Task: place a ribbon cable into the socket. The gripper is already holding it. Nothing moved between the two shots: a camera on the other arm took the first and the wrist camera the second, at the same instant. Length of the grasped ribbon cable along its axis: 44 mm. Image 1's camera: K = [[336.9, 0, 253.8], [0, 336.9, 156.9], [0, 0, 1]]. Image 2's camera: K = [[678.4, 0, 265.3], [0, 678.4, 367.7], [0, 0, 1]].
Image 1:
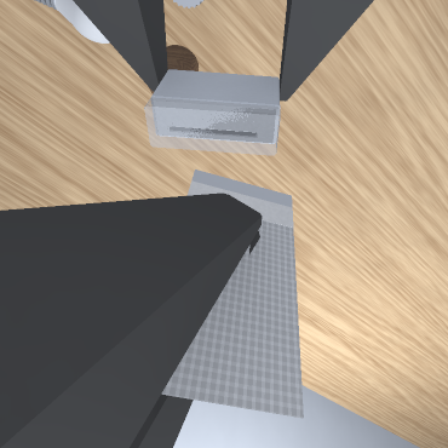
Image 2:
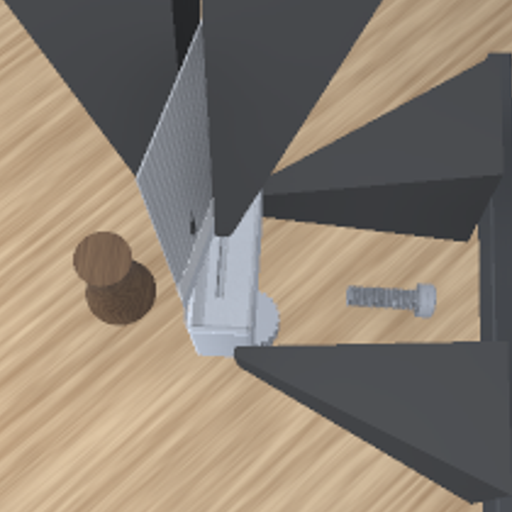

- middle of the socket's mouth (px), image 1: (212, 131)
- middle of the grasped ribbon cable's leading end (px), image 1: (244, 183)
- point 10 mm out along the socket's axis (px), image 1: (206, 153)
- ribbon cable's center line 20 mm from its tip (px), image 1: (236, 254)
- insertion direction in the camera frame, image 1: [0.05, -0.61, 0.79]
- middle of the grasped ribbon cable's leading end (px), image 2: (207, 247)
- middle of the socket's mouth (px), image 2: (223, 240)
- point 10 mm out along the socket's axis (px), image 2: (219, 219)
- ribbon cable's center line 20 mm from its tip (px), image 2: (195, 191)
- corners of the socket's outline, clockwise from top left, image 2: (224, 187), (230, 187), (222, 296), (215, 296)
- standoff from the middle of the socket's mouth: 19.8 mm
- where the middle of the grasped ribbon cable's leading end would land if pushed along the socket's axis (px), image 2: (216, 287)
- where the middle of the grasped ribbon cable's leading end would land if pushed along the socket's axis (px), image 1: (249, 136)
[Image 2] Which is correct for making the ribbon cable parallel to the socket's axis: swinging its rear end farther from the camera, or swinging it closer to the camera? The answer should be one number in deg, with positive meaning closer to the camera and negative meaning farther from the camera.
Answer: 0
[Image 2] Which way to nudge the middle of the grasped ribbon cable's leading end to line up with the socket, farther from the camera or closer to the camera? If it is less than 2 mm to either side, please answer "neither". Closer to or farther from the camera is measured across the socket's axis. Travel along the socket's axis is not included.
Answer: farther
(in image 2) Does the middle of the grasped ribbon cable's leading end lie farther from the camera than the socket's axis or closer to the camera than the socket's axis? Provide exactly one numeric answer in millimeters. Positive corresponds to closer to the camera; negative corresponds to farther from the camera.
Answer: 9.9
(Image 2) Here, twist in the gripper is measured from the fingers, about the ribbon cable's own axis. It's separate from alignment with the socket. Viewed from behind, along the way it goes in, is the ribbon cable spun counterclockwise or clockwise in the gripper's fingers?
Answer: clockwise
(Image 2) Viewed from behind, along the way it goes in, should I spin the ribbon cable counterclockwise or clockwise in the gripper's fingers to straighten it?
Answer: counterclockwise
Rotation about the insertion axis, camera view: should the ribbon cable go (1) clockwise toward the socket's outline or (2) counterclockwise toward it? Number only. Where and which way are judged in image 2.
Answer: 2
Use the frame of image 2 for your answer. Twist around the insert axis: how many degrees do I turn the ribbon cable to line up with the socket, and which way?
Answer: 15°, counterclockwise
